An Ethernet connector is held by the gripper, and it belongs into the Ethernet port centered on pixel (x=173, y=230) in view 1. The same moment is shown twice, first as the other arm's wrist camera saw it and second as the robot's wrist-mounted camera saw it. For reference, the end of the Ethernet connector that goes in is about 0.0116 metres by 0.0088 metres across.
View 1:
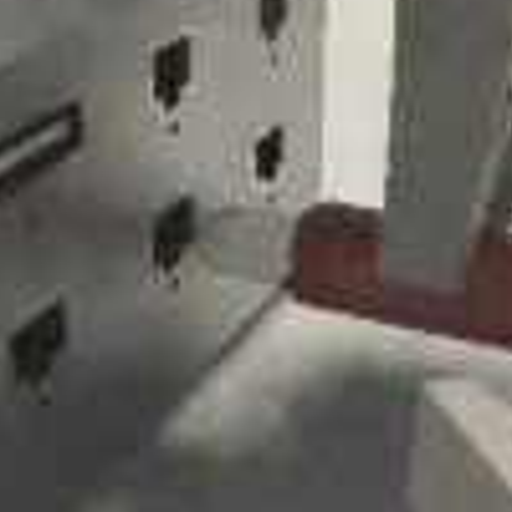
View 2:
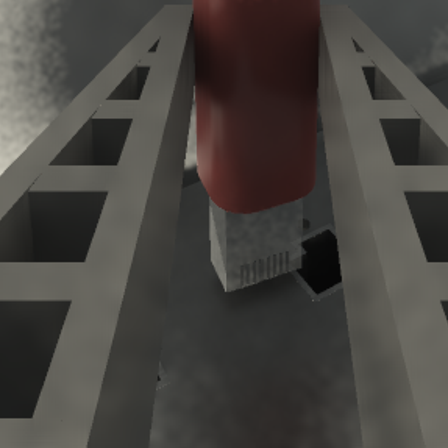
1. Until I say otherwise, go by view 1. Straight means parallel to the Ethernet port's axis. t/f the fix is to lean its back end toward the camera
false

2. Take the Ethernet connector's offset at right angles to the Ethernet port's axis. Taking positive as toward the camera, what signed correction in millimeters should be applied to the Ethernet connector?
+12 mm

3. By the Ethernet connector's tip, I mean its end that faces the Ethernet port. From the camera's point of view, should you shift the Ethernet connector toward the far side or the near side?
The near side

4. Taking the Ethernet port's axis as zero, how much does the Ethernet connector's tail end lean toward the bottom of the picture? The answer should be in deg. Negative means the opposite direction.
1

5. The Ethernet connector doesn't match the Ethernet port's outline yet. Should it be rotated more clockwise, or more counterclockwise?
It should be rotated more counterclockwise.

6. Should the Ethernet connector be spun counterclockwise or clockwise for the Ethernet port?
Counterclockwise
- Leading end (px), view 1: (216, 232)
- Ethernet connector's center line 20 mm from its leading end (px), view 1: (341, 257)
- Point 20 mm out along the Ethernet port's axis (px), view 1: (306, 256)
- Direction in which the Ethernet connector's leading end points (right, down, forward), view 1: [-0.82, -0.16, 0.54]
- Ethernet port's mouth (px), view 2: (336, 260)
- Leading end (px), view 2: (255, 265)
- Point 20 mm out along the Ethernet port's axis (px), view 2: (335, 144)
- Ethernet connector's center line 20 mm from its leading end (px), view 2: (255, 146)
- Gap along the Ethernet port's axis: 1 mm
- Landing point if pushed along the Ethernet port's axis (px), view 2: (256, 273)
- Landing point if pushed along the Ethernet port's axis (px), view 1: (207, 230)
